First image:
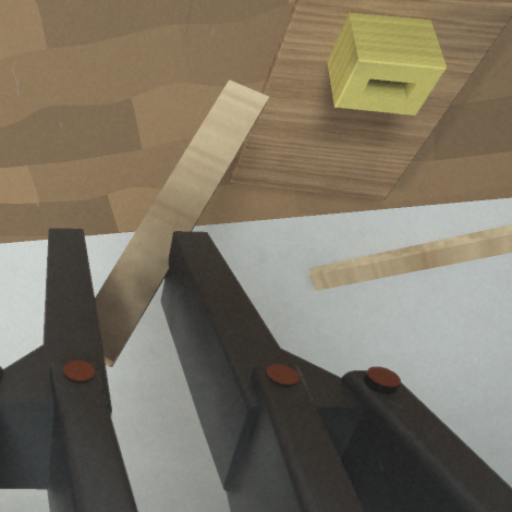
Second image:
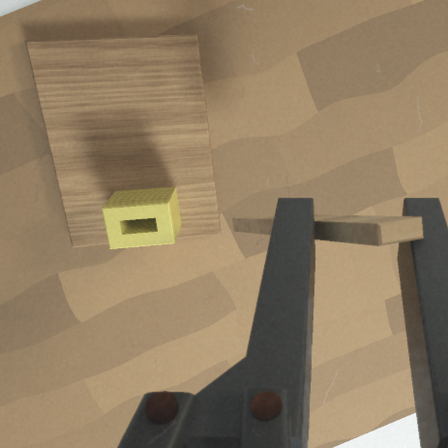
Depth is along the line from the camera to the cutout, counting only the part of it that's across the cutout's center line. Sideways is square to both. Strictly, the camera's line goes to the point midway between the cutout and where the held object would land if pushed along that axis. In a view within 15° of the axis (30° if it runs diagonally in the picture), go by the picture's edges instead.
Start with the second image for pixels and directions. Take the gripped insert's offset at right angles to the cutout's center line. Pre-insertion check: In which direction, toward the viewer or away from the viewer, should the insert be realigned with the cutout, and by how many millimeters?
Away from the viewer, 13.2 mm
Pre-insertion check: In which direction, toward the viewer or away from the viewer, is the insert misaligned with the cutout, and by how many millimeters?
Toward the viewer, 13.2 mm
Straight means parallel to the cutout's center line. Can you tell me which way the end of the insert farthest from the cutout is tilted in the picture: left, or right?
Right
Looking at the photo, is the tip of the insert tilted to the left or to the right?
To the left.
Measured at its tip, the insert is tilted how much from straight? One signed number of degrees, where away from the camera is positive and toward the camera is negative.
+22°
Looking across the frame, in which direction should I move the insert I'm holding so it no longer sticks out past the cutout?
To the left.
